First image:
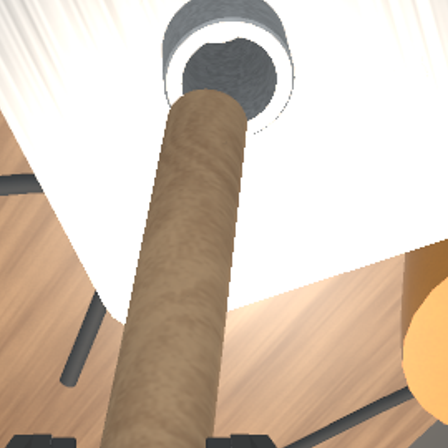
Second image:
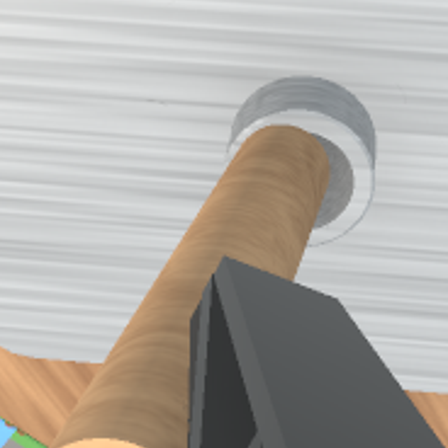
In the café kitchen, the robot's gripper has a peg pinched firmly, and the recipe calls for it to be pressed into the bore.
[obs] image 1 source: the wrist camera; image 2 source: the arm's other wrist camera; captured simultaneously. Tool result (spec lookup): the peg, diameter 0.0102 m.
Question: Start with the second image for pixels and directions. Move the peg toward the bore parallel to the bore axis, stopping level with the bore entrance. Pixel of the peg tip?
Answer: (285, 148)

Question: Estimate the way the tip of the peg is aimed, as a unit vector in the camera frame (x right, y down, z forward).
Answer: [0.17, -0.29, 0.94]

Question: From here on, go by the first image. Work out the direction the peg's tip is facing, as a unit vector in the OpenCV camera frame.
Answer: [0.13, -0.69, 0.71]

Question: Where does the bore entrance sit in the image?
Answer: (229, 82)

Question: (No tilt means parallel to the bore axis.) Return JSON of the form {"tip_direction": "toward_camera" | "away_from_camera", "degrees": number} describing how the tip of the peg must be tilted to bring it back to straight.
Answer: {"tip_direction": "away_from_camera", "degrees": 7}

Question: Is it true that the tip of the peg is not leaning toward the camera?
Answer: No

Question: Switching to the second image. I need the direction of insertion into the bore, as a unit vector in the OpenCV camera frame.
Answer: [0.11, -0.45, 0.88]

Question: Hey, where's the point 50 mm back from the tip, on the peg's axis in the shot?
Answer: (194, 348)

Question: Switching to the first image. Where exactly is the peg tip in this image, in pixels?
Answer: (206, 124)

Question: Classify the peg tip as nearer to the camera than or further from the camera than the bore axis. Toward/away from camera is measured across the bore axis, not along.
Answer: further

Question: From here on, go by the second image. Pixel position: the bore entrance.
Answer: (298, 181)

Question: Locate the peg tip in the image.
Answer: (282, 170)

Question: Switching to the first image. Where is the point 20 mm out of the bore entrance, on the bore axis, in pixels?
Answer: (240, 155)

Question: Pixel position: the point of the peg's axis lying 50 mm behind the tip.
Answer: (159, 425)

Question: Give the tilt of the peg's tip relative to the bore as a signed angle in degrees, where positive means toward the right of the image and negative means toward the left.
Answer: +9°

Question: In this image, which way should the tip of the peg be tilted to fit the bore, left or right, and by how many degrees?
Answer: Left, 9 degrees

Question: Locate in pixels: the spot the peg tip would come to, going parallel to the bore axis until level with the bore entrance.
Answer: (204, 104)

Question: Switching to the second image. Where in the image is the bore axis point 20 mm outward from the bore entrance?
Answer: (287, 270)

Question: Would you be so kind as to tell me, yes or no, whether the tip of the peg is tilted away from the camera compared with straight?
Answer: Yes

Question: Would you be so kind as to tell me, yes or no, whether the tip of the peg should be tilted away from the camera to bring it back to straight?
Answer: No
